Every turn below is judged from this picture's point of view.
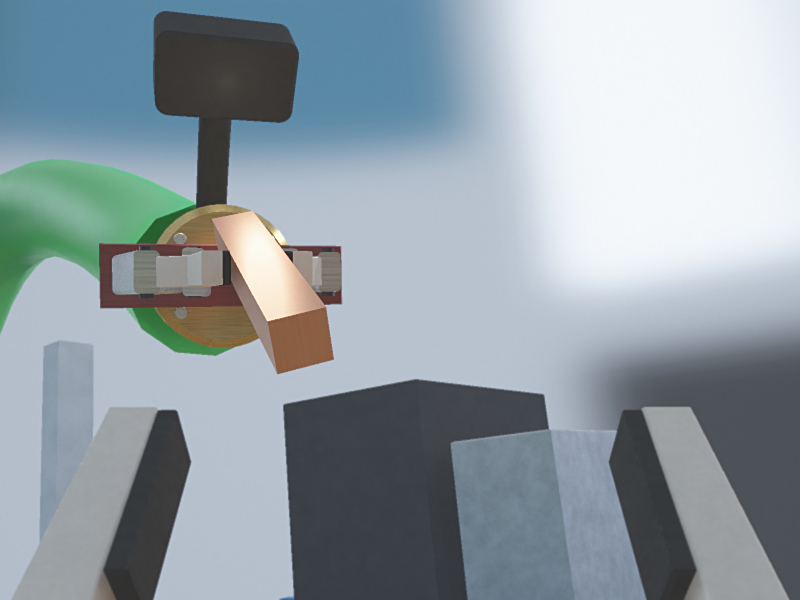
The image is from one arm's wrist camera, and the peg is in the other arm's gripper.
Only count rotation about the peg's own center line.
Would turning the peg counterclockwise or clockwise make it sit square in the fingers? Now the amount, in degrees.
12° clockwise
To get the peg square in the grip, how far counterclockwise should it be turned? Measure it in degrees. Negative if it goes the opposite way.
-12
